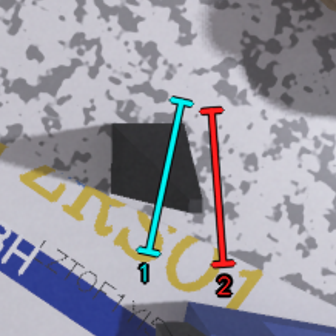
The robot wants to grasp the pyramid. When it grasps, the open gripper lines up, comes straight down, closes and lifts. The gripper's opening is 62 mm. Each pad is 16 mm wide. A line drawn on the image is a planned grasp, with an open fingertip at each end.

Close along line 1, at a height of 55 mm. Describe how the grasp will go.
It's held firmly, and lifts cleanly.
